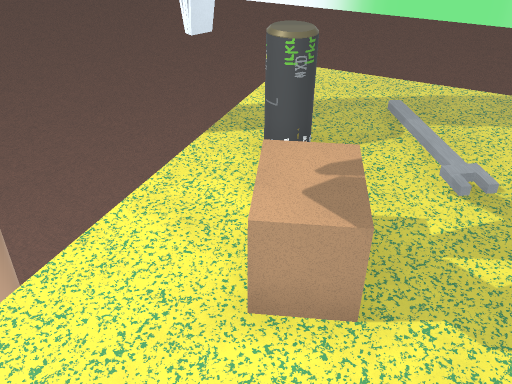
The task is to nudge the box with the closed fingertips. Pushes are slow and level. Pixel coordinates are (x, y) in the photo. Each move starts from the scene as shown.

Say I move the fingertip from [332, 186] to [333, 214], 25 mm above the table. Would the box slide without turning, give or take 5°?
No

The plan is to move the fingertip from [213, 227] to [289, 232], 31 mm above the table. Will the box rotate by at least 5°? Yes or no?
No

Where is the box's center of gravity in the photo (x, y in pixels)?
[306, 224]

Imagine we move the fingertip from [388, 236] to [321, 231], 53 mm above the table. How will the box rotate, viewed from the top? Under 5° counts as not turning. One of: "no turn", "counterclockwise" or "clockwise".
clockwise

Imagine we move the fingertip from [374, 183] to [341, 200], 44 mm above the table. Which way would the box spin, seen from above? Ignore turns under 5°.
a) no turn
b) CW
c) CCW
c

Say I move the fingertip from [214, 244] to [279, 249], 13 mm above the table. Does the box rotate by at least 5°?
No
